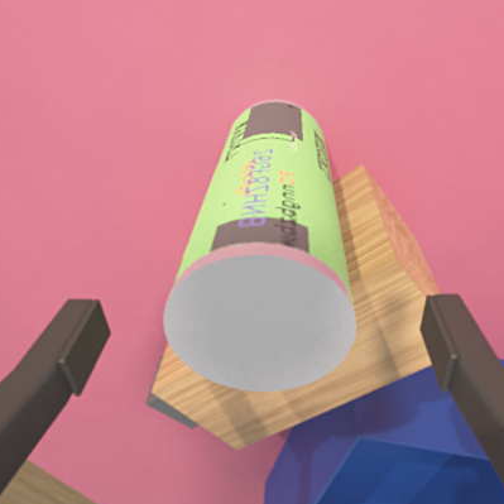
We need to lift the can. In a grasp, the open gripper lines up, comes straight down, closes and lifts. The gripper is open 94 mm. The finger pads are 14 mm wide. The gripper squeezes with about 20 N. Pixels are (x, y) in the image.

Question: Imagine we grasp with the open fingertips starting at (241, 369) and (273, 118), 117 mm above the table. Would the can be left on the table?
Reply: No
